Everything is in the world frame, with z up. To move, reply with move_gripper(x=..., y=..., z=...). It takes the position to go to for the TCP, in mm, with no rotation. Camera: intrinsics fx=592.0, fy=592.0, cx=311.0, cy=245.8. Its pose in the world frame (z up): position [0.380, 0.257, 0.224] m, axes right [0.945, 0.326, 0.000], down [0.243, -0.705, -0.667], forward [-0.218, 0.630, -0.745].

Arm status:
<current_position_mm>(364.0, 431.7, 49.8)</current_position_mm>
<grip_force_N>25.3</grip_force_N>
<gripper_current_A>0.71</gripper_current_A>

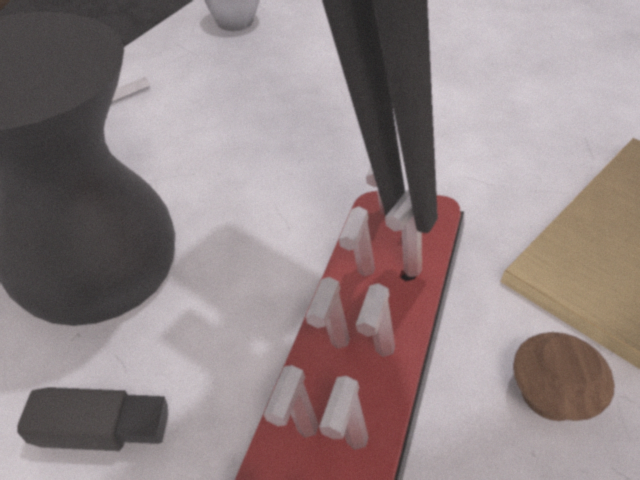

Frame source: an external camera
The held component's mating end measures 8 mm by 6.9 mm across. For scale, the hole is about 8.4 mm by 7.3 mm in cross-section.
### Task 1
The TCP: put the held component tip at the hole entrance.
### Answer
move_gripper(x=362.3, y=429.6, z=49.1)
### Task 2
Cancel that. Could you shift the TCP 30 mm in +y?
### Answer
move_gripper(x=364.0, y=461.7, z=49.8)
